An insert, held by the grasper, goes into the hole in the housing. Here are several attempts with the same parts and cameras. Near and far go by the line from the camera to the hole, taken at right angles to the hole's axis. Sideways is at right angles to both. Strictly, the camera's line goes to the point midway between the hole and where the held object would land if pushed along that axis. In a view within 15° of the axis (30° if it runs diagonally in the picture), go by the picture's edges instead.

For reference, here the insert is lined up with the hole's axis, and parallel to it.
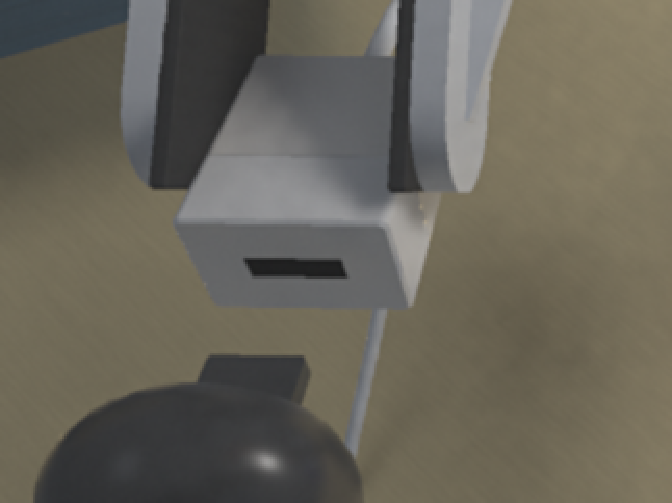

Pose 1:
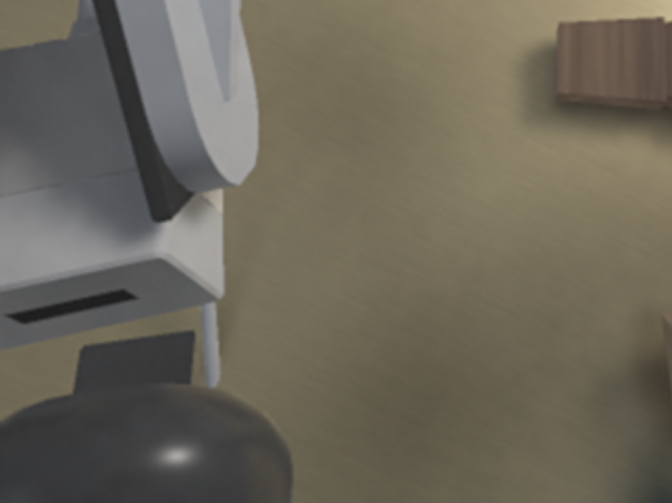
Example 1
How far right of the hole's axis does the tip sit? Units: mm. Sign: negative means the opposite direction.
6
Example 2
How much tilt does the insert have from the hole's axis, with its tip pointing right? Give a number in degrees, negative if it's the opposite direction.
5
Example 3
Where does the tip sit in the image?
(143, 342)
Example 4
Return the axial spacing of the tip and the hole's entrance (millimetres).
5 mm
